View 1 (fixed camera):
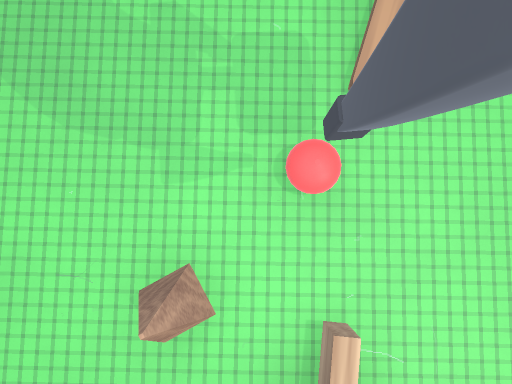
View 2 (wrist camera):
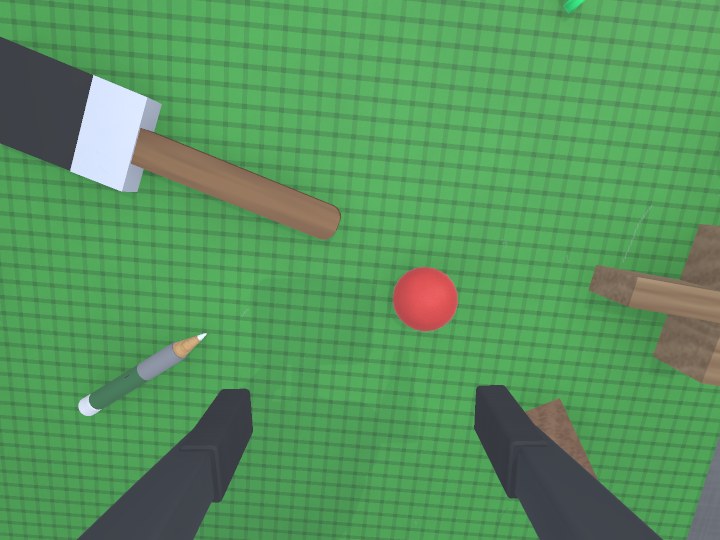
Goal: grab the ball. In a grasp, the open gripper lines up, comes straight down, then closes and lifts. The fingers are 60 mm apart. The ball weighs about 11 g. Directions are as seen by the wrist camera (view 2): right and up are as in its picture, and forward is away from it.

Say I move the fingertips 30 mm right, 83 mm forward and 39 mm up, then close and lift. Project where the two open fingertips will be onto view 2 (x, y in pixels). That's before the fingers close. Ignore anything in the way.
(362, 268) and (484, 266)

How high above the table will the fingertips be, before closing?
21 mm

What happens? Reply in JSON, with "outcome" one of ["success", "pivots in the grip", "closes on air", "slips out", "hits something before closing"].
{"outcome": "slips out"}

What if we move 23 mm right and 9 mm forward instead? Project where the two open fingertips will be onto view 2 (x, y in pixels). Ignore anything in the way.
(339, 399) and (543, 396)

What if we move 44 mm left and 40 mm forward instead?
(166, 370) and (325, 368)
